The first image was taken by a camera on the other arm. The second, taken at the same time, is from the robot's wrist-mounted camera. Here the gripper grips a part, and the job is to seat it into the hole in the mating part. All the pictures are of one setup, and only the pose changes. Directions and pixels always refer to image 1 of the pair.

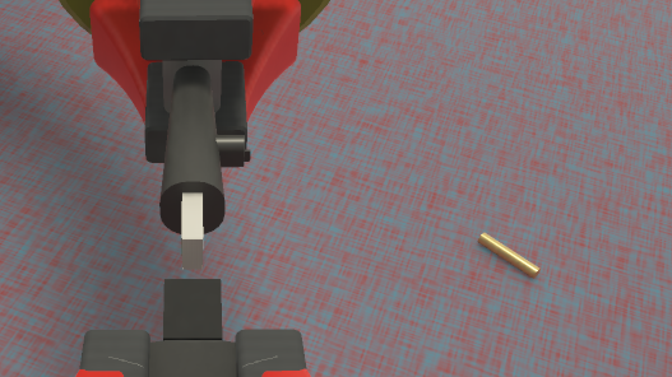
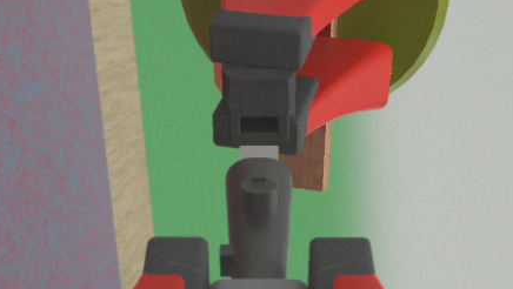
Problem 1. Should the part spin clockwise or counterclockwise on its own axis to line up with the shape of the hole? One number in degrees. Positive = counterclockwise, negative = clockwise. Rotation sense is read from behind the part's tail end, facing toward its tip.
0.0
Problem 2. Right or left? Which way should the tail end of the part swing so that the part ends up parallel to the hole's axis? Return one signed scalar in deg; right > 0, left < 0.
0.0
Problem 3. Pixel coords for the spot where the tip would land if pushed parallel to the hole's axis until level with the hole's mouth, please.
x=192, y=304

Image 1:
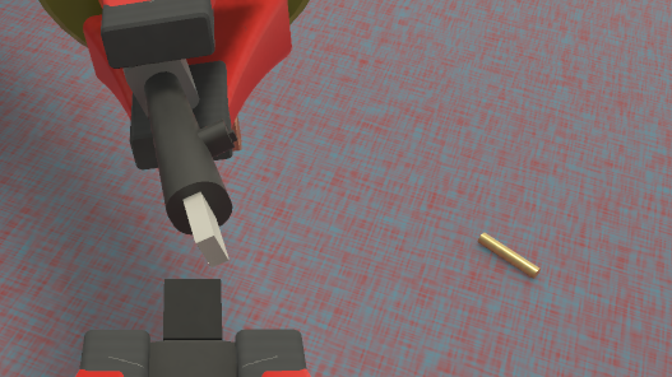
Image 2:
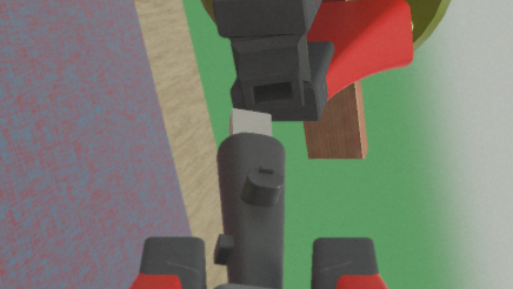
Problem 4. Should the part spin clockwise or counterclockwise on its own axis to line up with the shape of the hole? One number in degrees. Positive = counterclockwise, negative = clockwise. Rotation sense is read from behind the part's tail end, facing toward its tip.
22.1
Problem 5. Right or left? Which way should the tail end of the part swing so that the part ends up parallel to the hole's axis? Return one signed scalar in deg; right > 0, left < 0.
11.5
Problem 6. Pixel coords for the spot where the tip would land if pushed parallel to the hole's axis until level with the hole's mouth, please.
x=214, y=320

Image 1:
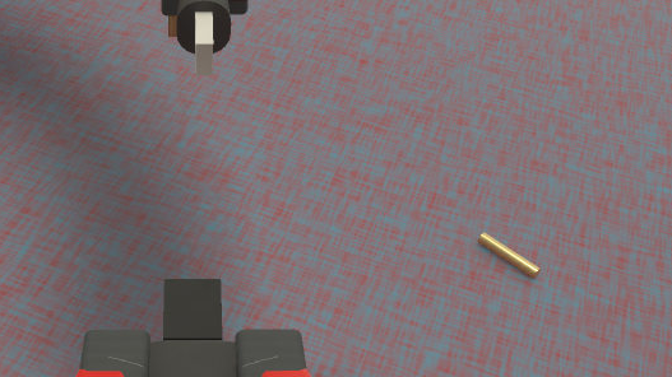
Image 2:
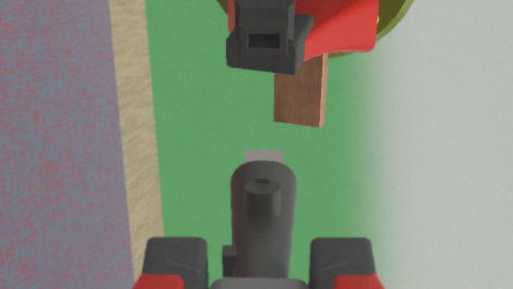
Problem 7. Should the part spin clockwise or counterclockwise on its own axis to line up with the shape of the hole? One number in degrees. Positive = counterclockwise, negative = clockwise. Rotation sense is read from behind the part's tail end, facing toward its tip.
-0.4
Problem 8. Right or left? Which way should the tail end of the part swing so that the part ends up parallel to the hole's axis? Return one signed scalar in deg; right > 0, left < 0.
0.0
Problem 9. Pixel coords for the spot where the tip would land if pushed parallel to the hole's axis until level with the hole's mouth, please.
x=207, y=298
